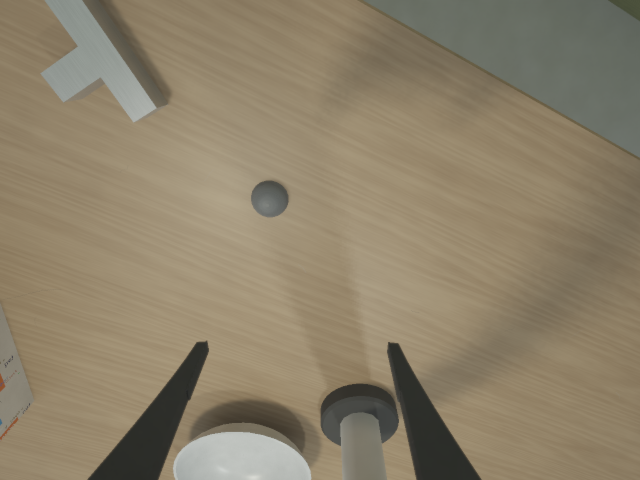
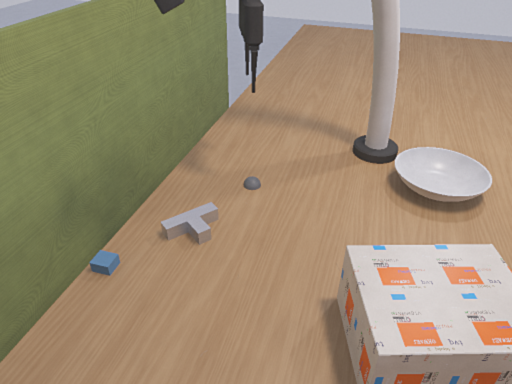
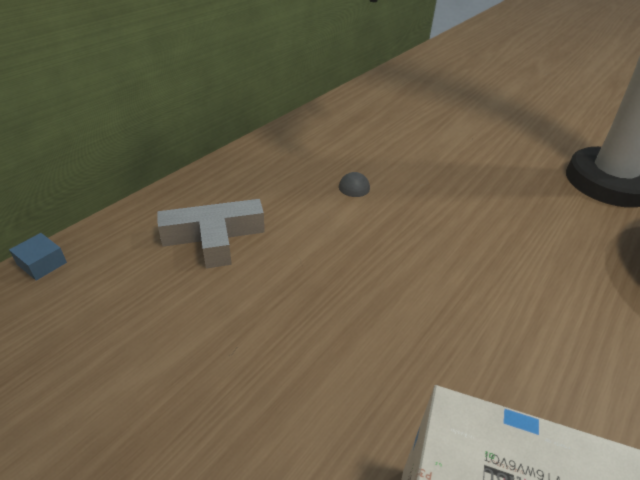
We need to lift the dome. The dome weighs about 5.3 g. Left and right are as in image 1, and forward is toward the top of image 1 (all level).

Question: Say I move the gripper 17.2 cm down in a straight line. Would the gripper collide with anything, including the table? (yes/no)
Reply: yes
